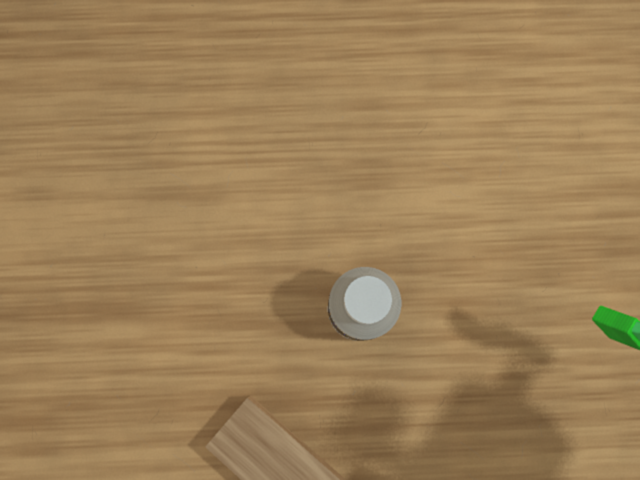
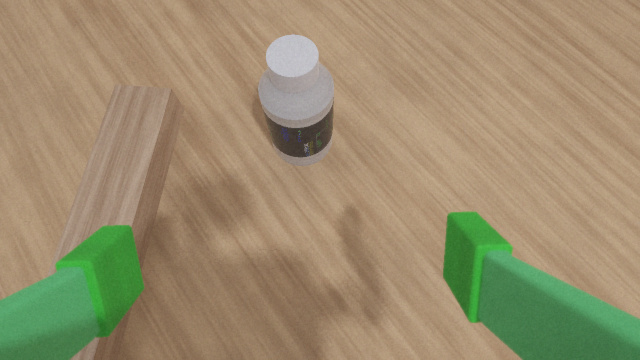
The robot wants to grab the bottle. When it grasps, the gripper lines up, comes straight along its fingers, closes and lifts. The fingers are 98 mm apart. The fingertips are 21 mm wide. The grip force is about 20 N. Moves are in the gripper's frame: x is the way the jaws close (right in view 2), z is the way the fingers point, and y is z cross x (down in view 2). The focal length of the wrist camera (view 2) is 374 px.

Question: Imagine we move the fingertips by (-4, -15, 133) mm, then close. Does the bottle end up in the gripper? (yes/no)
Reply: yes
